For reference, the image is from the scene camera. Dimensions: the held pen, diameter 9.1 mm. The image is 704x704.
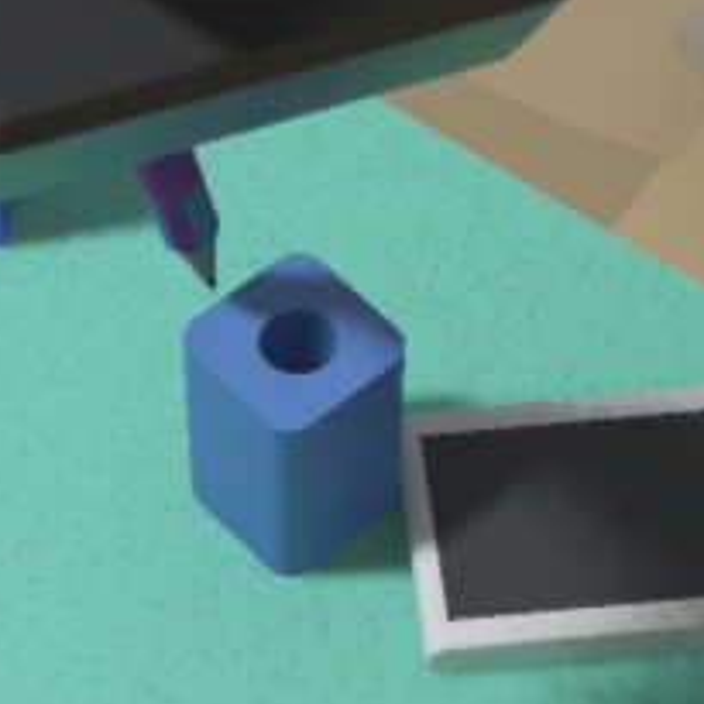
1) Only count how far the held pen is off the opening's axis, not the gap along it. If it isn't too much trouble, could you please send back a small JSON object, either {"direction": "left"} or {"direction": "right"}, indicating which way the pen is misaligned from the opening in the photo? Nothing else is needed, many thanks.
{"direction": "left"}
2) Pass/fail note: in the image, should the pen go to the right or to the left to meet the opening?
To the right
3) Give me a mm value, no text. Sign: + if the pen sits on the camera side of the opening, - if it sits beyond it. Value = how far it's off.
-9.6
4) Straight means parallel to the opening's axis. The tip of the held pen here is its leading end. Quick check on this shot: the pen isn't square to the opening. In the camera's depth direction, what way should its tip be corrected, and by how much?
Toward the camera, 3°
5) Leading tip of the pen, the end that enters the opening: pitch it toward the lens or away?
Toward the lens
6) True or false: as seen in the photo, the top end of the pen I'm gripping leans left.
True
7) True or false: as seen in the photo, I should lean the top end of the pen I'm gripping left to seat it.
False
